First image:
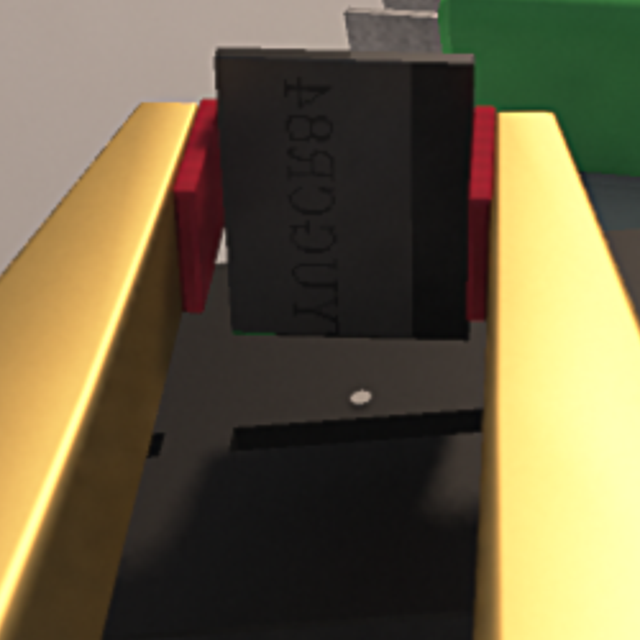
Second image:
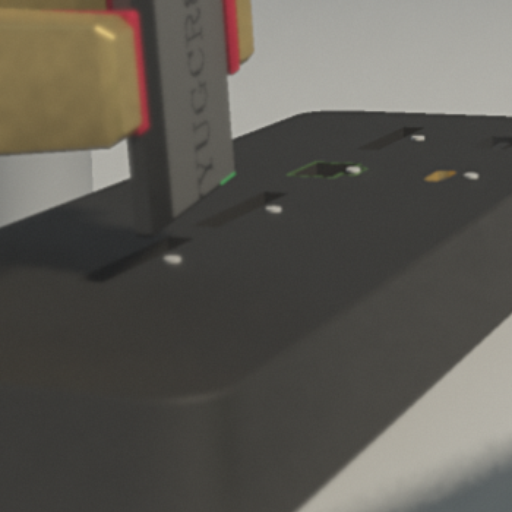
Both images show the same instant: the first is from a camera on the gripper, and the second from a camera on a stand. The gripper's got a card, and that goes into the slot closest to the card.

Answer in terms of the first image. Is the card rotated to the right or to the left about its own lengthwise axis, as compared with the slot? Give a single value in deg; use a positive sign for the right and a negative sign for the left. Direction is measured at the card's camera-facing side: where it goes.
0.0
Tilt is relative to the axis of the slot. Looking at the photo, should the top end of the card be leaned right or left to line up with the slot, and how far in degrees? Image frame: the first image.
Left, 7.3°
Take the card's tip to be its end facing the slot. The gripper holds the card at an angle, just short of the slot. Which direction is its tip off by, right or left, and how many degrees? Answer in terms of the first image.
Left, 7.3 degrees
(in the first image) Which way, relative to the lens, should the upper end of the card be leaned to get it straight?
Away from the lens
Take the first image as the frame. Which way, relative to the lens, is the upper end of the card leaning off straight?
Toward the lens
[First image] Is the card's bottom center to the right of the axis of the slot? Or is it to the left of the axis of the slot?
Right
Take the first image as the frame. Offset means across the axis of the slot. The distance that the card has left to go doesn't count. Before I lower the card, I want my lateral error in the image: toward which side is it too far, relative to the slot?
The right.
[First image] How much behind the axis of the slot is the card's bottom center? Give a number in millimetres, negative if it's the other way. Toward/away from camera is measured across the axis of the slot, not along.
6.8
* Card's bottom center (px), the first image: [351, 332]
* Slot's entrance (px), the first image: [357, 429]
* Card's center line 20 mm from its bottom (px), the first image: [347, 165]
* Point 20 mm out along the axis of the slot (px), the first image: [326, 265]
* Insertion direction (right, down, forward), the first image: [0.11, 0.85, 0.51]
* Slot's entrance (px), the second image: [137, 258]
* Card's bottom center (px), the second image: [187, 205]
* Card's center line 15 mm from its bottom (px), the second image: [177, 81]
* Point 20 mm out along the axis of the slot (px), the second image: [132, 93]
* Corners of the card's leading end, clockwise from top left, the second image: [136, 237], [219, 175], [234, 175], [152, 238]
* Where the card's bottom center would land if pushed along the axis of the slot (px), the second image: [188, 262]
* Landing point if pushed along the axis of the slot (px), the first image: [361, 387]
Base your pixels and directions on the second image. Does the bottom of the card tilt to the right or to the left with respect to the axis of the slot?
Right
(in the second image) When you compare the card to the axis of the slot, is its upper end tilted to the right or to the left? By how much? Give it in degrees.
3.6 deg left
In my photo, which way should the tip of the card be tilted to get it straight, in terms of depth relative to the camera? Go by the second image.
Toward the camera
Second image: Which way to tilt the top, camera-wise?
Away from the camera.
